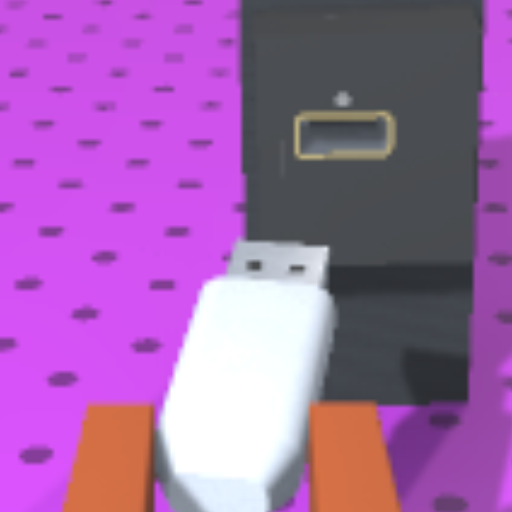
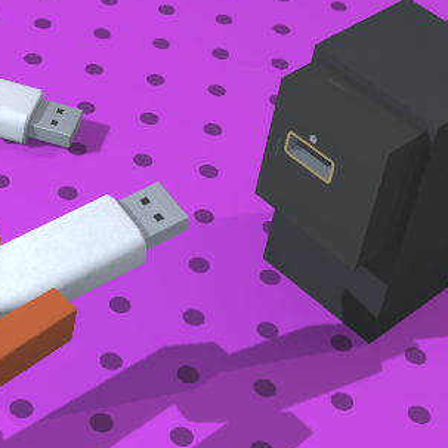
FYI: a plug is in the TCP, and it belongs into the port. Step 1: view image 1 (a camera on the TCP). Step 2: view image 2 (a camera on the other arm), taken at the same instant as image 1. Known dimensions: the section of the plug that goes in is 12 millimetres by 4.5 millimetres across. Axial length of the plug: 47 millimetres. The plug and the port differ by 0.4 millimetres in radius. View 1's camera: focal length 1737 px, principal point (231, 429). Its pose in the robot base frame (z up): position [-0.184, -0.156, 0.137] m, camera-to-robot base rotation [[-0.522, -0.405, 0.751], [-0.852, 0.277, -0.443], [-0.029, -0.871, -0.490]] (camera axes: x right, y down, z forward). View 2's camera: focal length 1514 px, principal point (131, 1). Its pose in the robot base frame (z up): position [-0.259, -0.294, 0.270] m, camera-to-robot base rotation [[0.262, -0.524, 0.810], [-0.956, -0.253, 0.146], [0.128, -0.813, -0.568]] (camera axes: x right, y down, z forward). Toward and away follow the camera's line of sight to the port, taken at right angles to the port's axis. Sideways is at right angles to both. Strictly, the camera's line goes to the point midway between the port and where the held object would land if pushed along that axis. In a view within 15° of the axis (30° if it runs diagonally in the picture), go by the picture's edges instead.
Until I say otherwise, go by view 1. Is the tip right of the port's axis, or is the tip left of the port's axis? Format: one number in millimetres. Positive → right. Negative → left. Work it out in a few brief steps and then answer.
Tip at (282, 257), port at (343, 135)
Gap along the axis ≈ 33.4 mm
Pushed straight in, it lands at (276, 163)
Its miss has a component of 68.9 px left
Scale that way ≈ 6.99 px/mm
Offset = 68.9 / 6.99 = 9.9 mm
Answer: -9.9
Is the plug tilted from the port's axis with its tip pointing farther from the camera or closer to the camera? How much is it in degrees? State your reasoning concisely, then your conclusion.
Tip at (282, 257)
30 mm back along its center line: (243, 402)
If it were straight, that would be at (289, 365)
The difference has a component of 35.2 px farther from the camera
At about 7.83 px/mm, that's 35.2 / 7.83 = 4.5 mm
Its rear end leans asin(4.5 / 30) = 9° that way, so its tip points closer to the camera
Answer: 9° closer
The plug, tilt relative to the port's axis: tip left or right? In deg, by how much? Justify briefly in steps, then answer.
Tip at (282, 257)
30 mm back along its center line: (243, 402)
If it were straight, that would be at (289, 365)
The difference has a component of 51.1 px left
At about 8.84 px/mm, that's 51.1 / 8.84 = 5.8 mm
Its rear end leans asin(5.8 / 30) = 11° that way, so its tip points right
Answer: 11° right
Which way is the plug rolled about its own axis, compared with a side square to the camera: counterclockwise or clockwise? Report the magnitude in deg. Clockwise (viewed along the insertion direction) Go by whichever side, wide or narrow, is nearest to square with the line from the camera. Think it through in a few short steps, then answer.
Across its tip, its midline runs from (236, 253) to (329, 261)
Square to the camera, that would run from (237, 244) to (328, 269)
So it's rolled about 12° counterclockwise
Answer: 12° counterclockwise
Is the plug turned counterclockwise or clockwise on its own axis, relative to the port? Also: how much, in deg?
2° clockwise
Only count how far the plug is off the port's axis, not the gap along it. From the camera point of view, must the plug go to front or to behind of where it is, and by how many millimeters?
To front, 3.0 mm
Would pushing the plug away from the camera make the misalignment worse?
Yes
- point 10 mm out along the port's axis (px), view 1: (347, 160)
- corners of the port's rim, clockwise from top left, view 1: (298, 119), (388, 116), (387, 151), (298, 154)
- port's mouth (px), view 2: (309, 157)
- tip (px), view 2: (173, 205)
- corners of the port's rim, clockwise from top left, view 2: (290, 133), (332, 163), (328, 181), (286, 150)
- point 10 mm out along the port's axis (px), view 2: (280, 174)
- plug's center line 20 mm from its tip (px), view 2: (95, 243)
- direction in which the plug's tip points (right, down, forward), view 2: [0.84, -0.36, 0.40]
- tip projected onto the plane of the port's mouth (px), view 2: (275, 147)
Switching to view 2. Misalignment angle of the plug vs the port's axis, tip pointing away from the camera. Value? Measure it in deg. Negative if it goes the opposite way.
-14
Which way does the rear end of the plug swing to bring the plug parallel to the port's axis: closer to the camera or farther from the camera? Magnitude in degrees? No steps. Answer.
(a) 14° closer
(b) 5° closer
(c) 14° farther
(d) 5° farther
a
